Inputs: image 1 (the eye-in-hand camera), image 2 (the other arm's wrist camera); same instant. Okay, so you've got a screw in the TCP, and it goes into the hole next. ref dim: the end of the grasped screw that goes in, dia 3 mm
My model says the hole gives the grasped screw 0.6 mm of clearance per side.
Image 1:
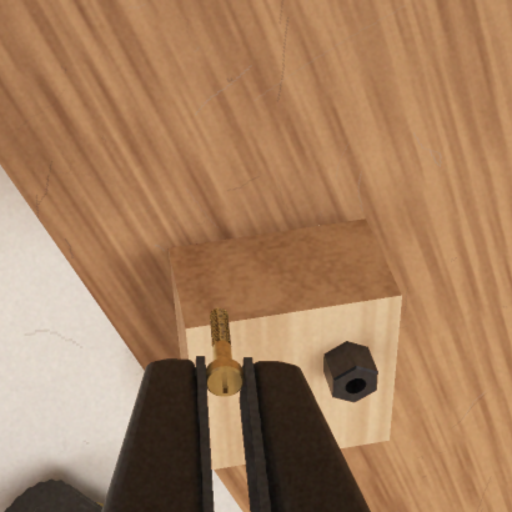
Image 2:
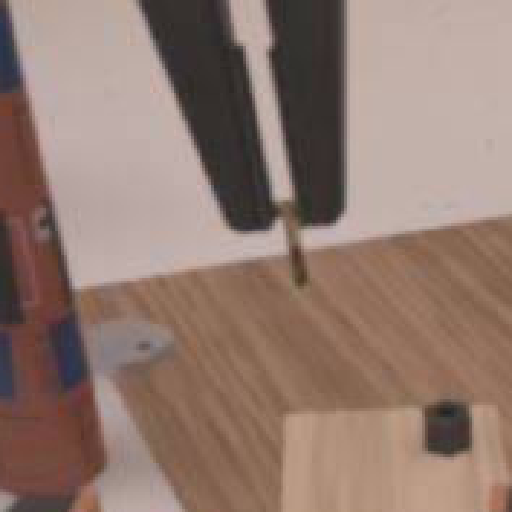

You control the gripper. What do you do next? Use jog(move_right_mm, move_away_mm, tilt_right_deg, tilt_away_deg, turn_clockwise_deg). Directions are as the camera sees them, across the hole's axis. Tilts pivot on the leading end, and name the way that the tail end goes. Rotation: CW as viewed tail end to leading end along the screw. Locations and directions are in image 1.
jog(18.9, 38.5, 5, 8, 0)
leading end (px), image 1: (218, 314)
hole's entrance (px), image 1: (355, 386)
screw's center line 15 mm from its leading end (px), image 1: (223, 372)
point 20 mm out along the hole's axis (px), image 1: (385, 464)
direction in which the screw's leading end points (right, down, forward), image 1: [-0.04, -0.58, 0.81]
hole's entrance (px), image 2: (446, 411)
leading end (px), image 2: (302, 286)
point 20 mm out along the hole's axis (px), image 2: (444, 317)
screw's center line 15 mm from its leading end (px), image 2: (289, 215)
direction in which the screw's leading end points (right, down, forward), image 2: [0.09, 0.90, 0.44]
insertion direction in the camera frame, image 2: [-0.04, 0.85, 0.53]
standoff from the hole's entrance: 11.3 mm
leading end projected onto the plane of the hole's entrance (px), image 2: (306, 336)
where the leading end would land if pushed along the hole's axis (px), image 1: (207, 271)
